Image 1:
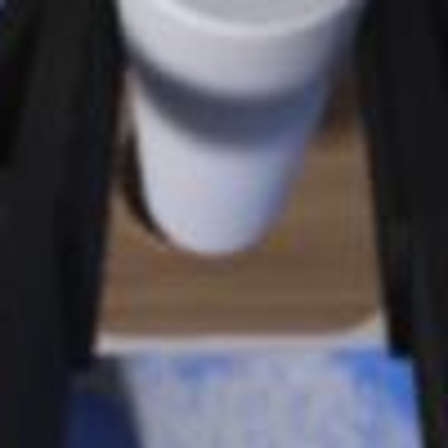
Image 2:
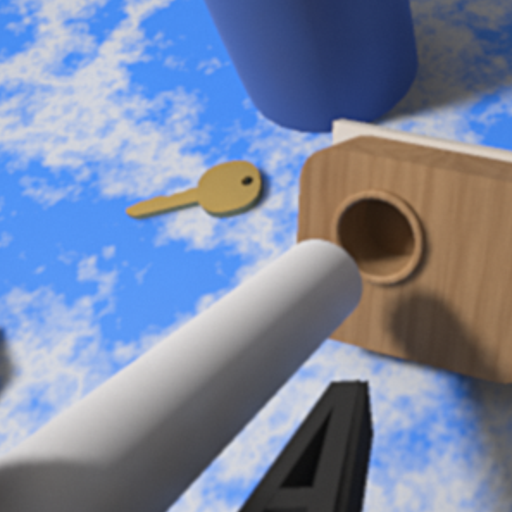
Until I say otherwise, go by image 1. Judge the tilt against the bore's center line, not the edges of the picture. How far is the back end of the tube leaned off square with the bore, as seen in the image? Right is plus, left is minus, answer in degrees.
2.4°

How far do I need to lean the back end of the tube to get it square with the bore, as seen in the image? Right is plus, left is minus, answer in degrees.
-2.4°

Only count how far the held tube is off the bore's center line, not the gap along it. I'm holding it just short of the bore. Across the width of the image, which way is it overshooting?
To the right.

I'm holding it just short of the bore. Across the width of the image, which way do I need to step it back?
To the left.

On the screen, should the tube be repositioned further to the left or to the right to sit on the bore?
It should be repositioned further to the left.

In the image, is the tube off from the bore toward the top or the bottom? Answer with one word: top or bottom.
bottom

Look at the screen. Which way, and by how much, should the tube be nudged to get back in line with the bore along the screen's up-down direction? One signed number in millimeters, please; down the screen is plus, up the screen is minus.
-4.4 mm
